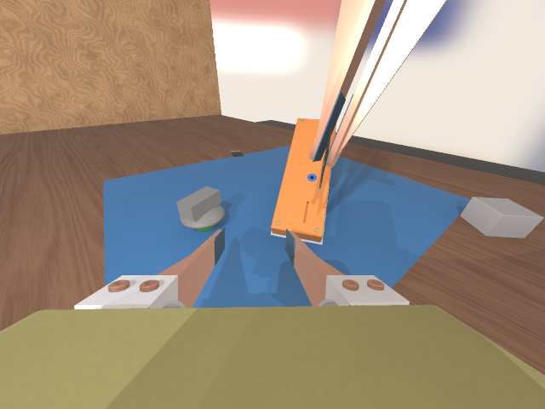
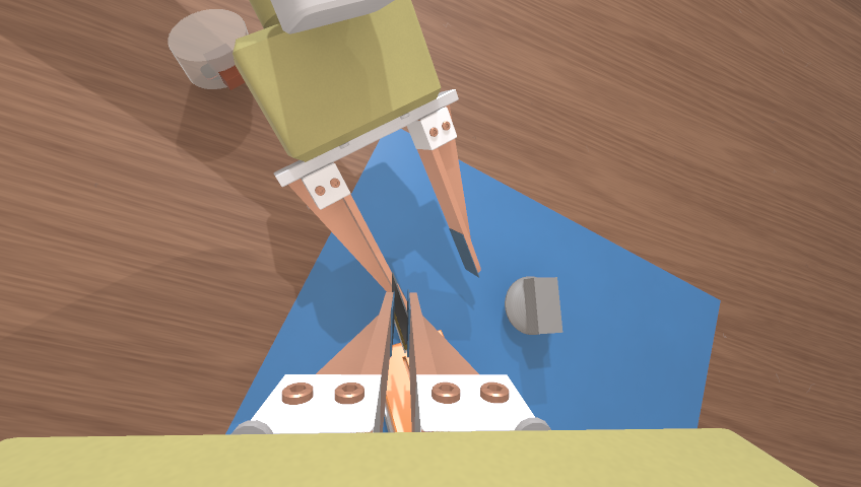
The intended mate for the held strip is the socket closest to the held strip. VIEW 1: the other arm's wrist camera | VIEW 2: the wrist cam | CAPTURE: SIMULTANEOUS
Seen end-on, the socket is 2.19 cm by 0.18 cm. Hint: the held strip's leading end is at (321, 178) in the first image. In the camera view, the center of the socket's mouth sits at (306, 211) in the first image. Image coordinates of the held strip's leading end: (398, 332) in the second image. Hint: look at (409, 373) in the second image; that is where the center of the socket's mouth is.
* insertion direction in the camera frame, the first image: [0.11, 0.45, 0.89]
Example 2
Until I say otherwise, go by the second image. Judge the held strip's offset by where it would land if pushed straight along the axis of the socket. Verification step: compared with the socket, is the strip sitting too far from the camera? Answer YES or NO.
NO
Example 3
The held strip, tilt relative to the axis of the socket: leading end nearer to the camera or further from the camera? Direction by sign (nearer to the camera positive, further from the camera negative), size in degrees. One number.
-2
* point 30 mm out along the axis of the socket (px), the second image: (411, 352)
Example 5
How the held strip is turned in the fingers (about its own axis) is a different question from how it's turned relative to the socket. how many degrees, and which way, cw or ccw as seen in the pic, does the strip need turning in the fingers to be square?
19° cw
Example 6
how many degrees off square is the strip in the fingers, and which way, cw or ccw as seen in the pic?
19° ccw
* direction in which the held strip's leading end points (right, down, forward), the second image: [-0.09, 0.62, 0.78]
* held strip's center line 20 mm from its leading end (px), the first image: (325, 156)
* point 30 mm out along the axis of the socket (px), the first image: (308, 195)
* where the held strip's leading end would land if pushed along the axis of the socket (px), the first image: (313, 213)
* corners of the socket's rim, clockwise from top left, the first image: (307, 201), (308, 201), (305, 222), (303, 222)
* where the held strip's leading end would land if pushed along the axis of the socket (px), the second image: (398, 376)
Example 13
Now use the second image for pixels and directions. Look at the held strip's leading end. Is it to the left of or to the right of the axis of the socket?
left
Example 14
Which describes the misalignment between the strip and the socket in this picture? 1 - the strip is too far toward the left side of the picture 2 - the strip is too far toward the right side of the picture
1
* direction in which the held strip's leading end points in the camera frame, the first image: [0.09, 0.48, 0.87]
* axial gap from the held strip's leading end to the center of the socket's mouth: 5.62 cm
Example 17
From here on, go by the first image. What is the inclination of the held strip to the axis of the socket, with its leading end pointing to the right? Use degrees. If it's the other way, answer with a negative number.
0
